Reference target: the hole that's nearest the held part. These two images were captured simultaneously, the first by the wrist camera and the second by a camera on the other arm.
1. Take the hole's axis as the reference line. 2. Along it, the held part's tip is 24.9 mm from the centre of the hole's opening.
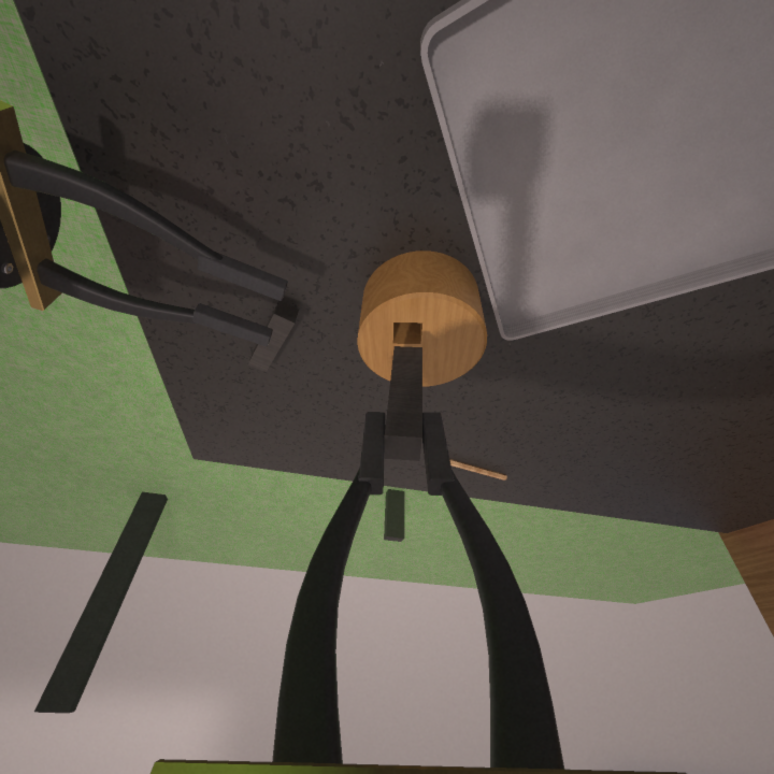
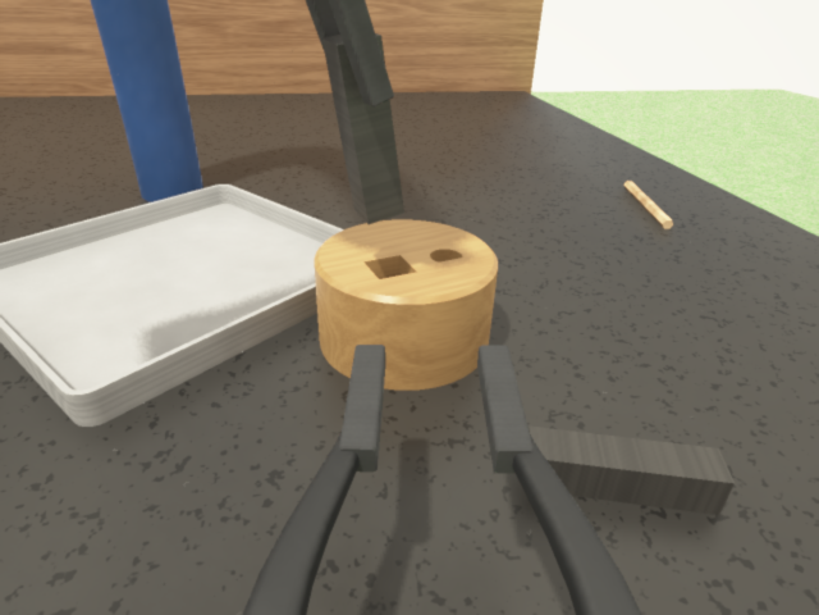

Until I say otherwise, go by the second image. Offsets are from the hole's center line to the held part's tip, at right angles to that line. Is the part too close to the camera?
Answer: Yes.
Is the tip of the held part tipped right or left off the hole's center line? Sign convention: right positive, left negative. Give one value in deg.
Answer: 8.1
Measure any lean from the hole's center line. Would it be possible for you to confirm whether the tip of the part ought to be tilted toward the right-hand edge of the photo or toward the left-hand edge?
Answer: It ought to be tilted toward the left-hand edge.
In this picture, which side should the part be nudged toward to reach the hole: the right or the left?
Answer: It should be nudged toward the right.
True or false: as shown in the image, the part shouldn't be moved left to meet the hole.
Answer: True
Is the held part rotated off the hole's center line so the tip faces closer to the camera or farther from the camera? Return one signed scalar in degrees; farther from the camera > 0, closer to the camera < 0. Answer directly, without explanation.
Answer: 5.9
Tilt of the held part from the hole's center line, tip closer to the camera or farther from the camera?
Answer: Farther
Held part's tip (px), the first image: (407, 358)
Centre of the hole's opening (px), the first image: (407, 333)
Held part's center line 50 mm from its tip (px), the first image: (403, 426)
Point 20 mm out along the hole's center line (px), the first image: (407, 358)
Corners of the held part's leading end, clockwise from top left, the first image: (394, 346), (422, 347), (420, 369), (393, 368)
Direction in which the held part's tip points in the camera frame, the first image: [0.08, -0.66, 0.75]
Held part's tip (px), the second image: (379, 211)
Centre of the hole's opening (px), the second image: (390, 266)
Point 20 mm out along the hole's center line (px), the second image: (390, 221)
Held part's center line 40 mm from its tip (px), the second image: (362, 106)
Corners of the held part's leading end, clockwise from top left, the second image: (354, 209), (388, 198), (404, 213), (368, 224)
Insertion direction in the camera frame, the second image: [-0.02, 0.85, 0.52]
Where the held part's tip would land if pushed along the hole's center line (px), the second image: (379, 268)
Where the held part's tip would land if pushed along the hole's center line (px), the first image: (407, 327)
